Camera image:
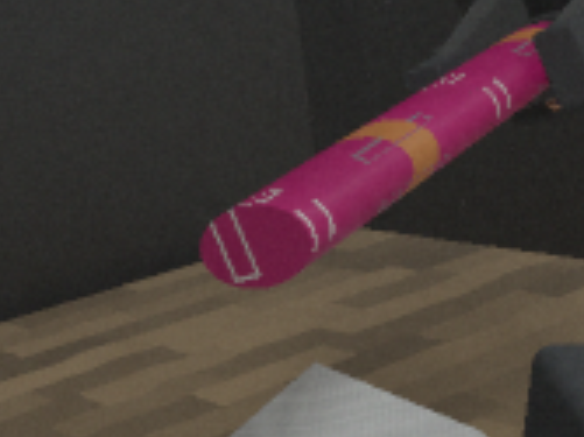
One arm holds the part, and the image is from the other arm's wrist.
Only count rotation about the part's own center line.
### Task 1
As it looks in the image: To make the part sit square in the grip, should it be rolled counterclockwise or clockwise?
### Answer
clockwise
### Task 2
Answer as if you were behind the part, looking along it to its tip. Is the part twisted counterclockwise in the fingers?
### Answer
no
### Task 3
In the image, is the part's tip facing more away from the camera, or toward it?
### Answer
toward
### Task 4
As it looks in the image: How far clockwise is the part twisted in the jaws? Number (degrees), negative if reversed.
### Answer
-3
